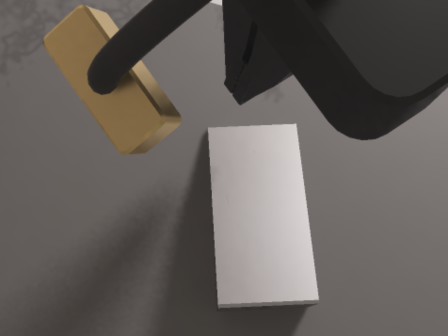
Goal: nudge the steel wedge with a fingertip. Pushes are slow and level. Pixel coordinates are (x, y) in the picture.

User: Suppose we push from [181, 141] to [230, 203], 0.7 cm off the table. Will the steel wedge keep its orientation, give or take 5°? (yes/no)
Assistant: no
